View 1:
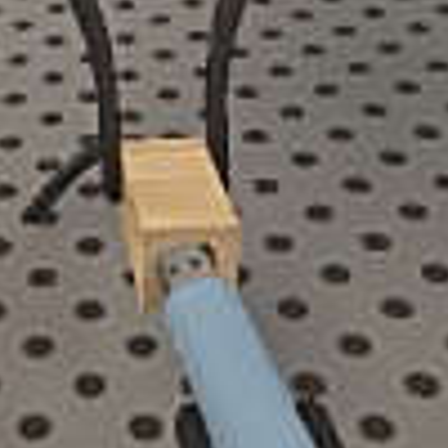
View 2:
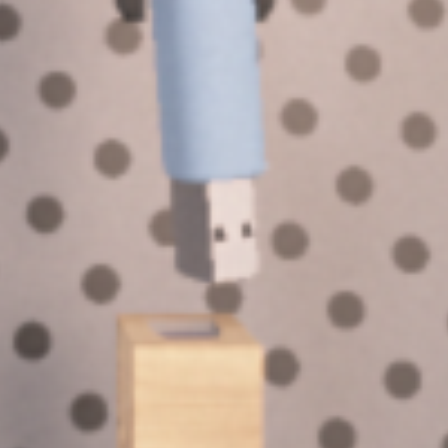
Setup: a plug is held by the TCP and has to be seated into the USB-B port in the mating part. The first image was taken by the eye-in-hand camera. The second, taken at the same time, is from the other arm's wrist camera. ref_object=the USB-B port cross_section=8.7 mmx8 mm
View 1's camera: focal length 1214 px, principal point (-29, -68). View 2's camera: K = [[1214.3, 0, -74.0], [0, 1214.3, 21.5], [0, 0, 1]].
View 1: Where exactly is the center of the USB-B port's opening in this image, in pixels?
(190, 267)
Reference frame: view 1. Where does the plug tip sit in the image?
(181, 265)
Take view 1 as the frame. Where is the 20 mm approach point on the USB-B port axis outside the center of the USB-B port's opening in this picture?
(216, 345)
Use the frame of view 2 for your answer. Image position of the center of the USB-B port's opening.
(185, 329)
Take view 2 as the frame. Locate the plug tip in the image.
(221, 275)
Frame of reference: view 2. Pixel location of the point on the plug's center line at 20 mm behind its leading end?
(208, 107)
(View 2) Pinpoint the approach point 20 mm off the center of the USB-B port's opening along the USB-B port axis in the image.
(186, 168)
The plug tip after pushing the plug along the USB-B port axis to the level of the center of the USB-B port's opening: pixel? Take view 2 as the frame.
(220, 342)
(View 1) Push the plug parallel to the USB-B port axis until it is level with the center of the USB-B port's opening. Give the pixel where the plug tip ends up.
(171, 236)
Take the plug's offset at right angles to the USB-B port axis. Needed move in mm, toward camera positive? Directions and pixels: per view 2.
-5 mm
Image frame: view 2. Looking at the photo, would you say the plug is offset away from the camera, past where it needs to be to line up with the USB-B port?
No
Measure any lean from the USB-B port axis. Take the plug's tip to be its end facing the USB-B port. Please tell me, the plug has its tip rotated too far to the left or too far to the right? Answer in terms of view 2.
Too far to the right.
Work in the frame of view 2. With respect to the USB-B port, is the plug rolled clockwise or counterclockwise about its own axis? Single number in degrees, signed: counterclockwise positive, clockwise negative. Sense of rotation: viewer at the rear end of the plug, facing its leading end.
16
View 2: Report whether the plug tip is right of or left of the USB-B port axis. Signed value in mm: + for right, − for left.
4
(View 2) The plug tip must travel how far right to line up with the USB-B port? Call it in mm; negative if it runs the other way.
-4
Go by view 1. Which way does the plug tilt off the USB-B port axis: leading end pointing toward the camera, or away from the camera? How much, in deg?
toward, 2 degrees
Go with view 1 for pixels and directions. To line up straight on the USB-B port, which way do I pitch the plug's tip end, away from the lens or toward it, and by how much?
Away from the lens, 2°
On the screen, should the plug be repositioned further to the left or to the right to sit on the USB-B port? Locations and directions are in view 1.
It should be repositioned further to the right.
